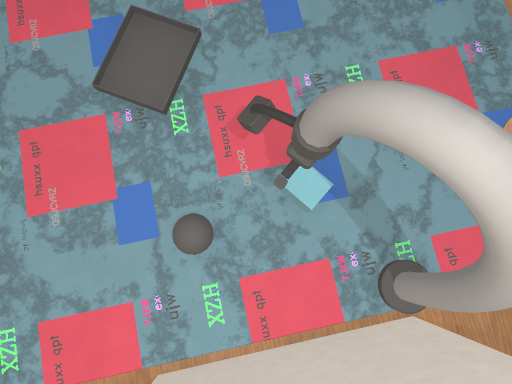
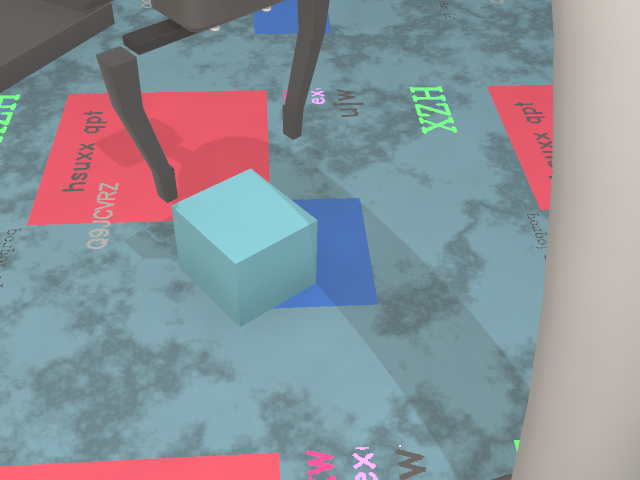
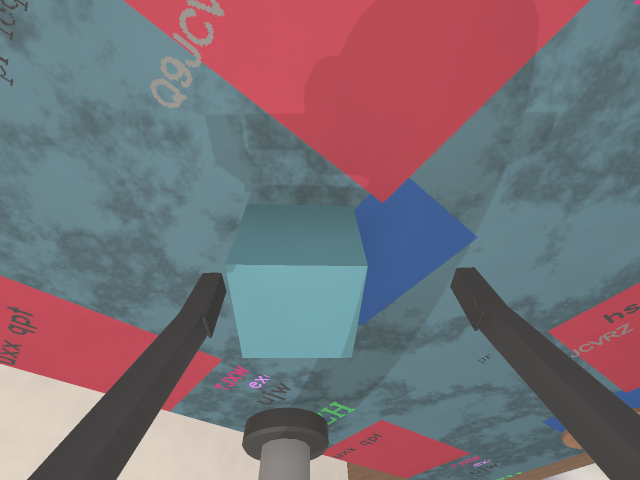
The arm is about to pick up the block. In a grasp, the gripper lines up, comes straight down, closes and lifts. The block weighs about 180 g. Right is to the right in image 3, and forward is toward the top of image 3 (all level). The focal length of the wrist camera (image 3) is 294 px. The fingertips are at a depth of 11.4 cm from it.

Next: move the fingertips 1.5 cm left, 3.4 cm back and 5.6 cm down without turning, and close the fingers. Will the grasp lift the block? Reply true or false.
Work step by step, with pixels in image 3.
Open fingertips: [231, 259] and [377, 256]
Their height above the table: 0.4 cm
Way in: clear.
The fingers overlap it by 4.7 cm from their tips.
Width at the pads: 5.9 cm
Once gripped, the pads press on it head-on.
Weight: about 180 g
Center of mass: [299, 280], 0.1 cm horizontally from the middle of where it's gripped
The pads can hold that.
Answer: true

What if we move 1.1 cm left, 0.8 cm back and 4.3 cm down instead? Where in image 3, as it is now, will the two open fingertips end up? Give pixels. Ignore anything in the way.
[226, 236] and [396, 233]

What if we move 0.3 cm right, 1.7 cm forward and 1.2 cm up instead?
[213, 269] and [489, 264]

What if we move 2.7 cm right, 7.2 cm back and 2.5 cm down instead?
[301, 340] and [448, 336]
